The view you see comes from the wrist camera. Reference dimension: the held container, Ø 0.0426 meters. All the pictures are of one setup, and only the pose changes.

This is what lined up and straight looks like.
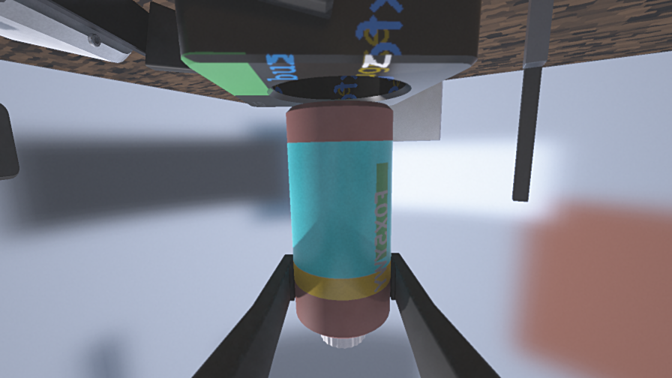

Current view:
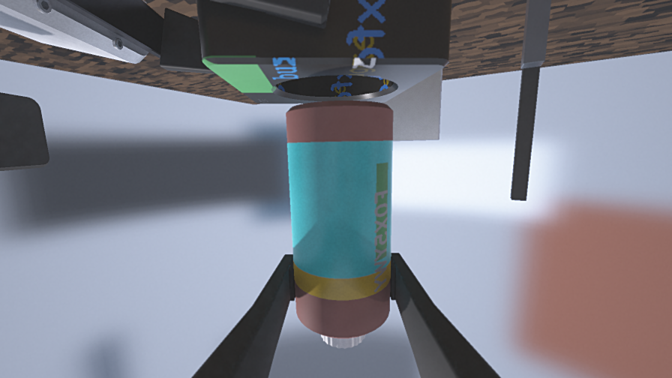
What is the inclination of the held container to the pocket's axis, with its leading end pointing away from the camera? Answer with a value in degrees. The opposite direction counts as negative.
0
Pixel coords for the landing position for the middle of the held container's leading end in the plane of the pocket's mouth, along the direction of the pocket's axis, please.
x=338, y=84

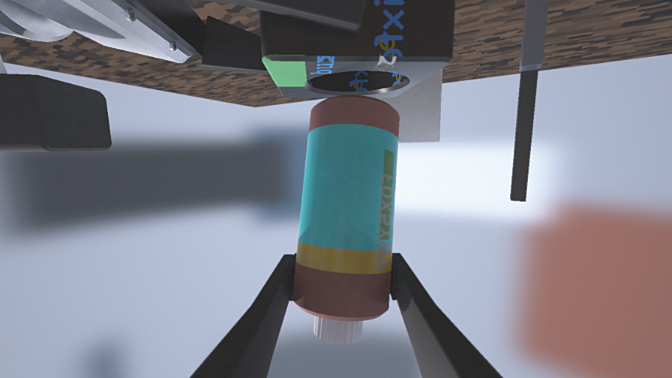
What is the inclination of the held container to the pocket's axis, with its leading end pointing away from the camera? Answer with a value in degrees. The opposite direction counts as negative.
17
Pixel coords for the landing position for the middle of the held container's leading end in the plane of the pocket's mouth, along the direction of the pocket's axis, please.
x=354, y=77

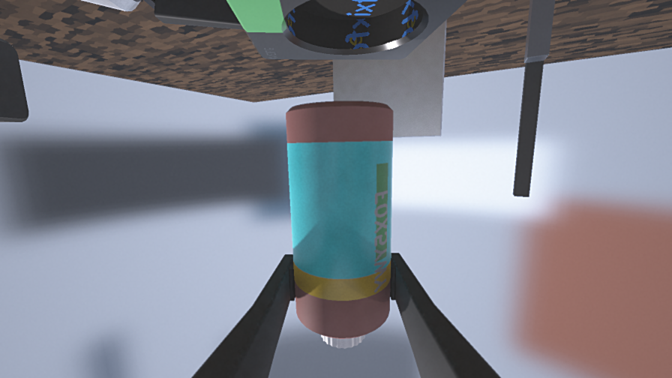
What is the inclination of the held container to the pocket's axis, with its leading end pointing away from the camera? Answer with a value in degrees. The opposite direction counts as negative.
0
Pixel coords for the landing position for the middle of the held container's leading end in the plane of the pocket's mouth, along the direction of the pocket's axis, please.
x=337, y=28

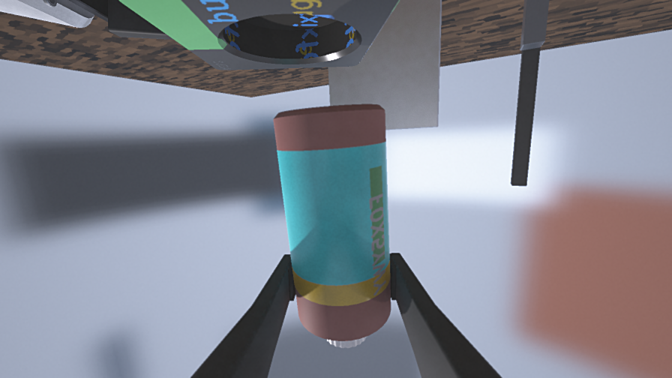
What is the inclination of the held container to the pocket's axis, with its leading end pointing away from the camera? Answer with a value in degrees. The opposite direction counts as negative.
-2
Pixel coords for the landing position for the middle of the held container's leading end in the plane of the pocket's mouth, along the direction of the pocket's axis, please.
x=324, y=34
